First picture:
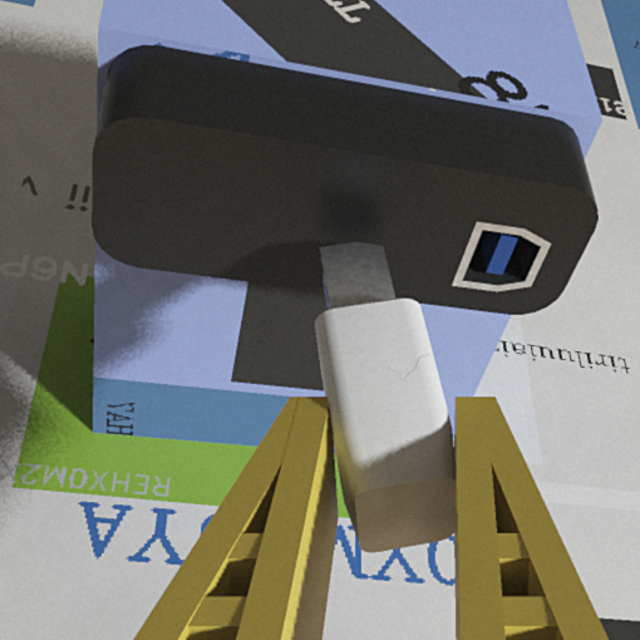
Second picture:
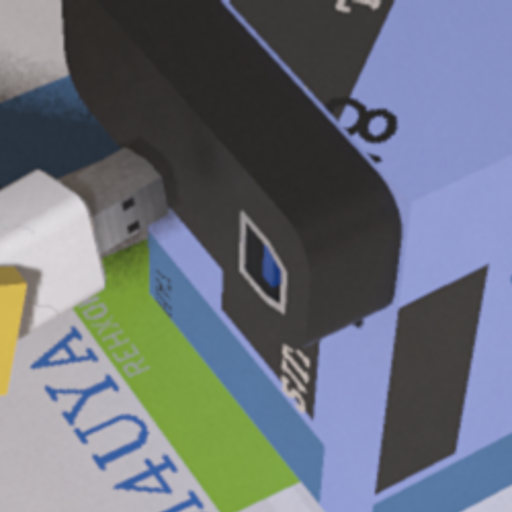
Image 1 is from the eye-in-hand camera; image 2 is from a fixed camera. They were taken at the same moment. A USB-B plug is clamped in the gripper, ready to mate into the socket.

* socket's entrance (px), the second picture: (263, 266)
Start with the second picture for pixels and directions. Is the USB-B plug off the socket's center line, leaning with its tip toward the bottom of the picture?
no
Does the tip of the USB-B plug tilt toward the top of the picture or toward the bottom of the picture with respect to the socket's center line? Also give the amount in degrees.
up, 6°
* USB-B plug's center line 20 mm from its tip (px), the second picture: (20, 258)
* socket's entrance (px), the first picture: (502, 260)
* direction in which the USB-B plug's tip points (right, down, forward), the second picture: [0.78, -0.52, 0.35]
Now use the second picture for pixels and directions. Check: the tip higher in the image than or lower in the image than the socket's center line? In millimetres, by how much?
higher, 15 mm
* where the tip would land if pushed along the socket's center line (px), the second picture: (180, 169)
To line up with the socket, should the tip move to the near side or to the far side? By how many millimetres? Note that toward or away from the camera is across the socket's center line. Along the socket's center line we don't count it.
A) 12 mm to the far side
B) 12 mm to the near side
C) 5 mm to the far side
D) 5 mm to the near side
B
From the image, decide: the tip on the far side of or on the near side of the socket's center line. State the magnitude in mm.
far side, 12 mm
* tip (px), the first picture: (352, 265)
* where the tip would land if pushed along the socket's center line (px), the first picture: (351, 239)
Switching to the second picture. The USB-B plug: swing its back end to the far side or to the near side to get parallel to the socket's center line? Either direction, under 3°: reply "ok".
far side
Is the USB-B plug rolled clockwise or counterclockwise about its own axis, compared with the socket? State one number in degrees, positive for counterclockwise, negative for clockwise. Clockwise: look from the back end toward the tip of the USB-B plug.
15
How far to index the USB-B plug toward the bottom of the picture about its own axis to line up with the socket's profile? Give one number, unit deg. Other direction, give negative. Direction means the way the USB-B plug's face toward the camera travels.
15
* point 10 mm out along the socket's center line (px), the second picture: (193, 299)
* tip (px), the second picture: (149, 183)
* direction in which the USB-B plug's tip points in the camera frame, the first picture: [-0.20, -0.80, 0.56]
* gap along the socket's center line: 4 mm
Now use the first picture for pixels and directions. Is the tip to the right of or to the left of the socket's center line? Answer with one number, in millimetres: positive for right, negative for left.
-18
